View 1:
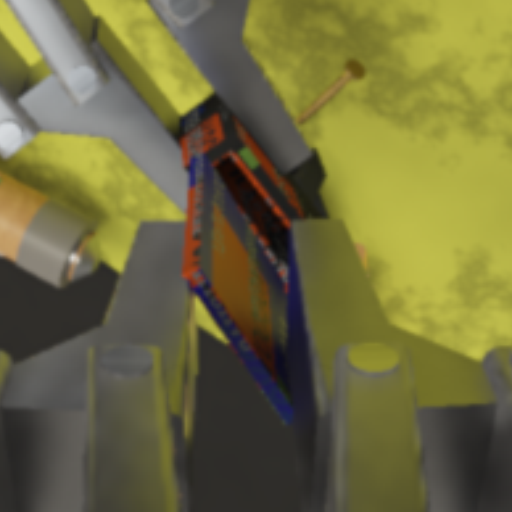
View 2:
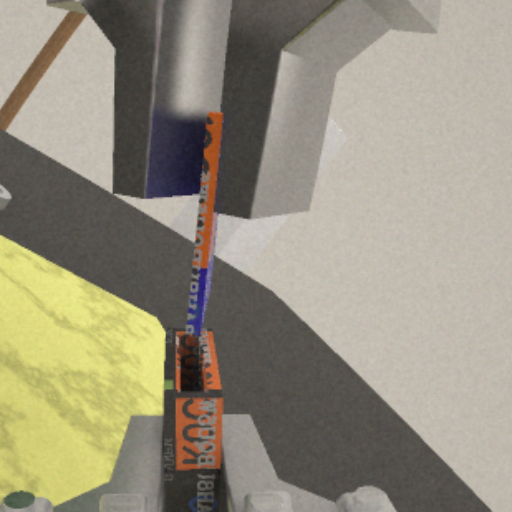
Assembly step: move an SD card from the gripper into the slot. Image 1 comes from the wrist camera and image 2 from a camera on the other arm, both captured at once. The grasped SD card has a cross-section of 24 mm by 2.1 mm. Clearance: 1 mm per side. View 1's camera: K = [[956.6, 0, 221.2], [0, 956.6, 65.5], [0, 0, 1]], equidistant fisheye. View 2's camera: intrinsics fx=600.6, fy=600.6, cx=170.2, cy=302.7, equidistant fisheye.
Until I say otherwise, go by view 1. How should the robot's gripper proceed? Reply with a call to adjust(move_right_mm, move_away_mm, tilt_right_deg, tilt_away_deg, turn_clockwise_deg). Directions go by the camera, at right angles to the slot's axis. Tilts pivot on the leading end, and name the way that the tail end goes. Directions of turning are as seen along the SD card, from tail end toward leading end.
adjust(4.2, 7.0, 5, -3, -7)
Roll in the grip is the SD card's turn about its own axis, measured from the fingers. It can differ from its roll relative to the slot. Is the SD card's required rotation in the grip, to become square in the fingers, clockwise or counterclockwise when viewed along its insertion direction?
Clockwise
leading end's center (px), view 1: (239, 222)
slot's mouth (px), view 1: (269, 225)
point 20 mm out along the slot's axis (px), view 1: (286, 281)
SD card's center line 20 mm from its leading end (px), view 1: (242, 296)
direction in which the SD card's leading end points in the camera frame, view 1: [0.00, -0.31, 0.95]
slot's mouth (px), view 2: (190, 358)
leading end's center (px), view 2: (199, 310)
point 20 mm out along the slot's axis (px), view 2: (190, 252)
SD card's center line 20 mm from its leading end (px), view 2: (211, 189)
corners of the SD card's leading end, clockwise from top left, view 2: (198, 290), (209, 292), (199, 336), (185, 334)
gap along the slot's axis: 1.21 cm
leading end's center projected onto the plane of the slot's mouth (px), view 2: (198, 377)
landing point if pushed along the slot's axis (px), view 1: (232, 191)
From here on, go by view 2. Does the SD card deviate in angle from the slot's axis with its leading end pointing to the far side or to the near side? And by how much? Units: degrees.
1° to the near side
